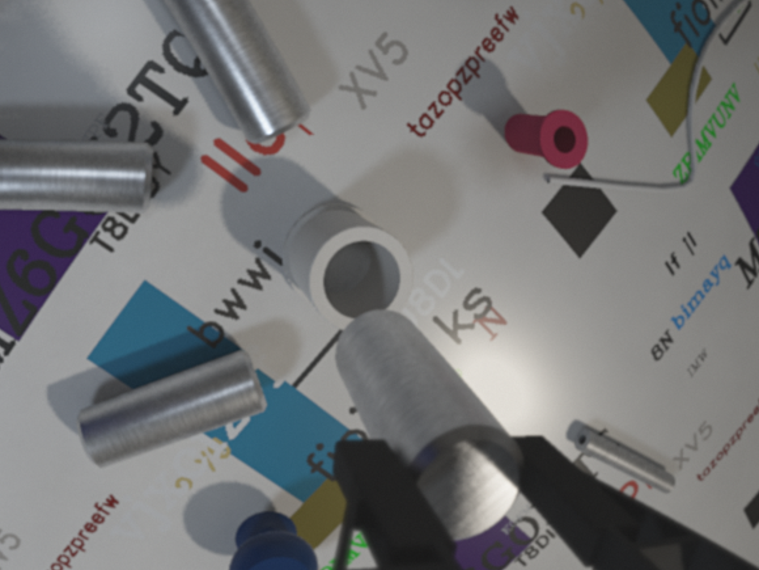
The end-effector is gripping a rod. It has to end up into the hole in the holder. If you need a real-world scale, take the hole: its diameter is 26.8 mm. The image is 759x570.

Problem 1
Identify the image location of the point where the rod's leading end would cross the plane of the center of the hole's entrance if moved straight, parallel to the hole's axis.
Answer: (340, 307)
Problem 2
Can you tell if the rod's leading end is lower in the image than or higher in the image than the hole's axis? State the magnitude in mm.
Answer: lower, 9.4 mm
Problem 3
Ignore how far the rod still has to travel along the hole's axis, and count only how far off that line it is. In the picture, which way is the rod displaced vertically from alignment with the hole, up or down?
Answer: Down
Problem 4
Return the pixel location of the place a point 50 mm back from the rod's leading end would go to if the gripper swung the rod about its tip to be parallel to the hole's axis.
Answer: (446, 436)
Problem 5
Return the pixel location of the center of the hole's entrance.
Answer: (362, 280)
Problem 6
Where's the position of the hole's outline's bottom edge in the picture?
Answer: (358, 319)
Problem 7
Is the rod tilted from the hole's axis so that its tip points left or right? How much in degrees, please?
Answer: right, 3°
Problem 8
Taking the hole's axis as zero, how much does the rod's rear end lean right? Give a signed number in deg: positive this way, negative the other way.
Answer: -3
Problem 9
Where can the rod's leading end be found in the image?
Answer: (377, 350)
